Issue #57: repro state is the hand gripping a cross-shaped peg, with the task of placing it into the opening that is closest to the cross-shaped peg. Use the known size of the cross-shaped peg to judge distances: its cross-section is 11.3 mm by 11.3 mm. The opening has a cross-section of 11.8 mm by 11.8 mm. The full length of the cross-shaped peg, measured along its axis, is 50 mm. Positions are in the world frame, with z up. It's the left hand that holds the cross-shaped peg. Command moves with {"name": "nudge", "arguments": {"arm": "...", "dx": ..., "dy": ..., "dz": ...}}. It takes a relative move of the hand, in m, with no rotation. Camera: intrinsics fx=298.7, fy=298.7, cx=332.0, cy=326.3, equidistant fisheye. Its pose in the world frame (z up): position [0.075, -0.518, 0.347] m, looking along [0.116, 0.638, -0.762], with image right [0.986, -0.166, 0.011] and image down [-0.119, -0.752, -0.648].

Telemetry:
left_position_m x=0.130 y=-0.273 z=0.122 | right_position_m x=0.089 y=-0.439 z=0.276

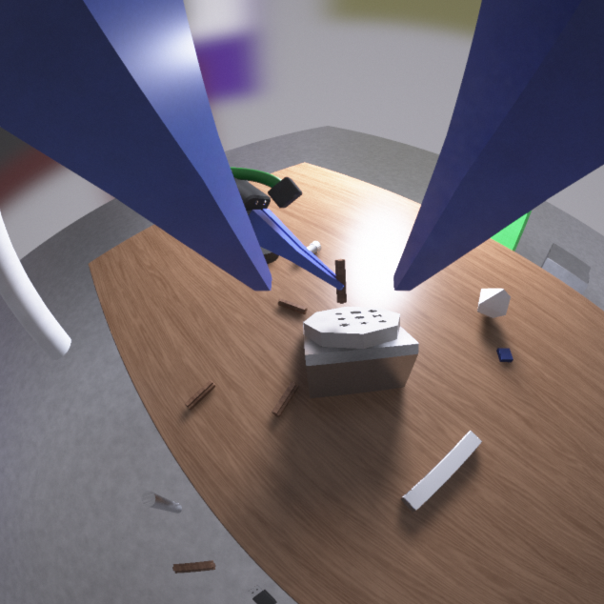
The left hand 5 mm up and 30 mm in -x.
{"name": "nudge", "arguments": {"arm": "left", "dx": -0.030, "dy": 0.000, "dz": 0.005}}
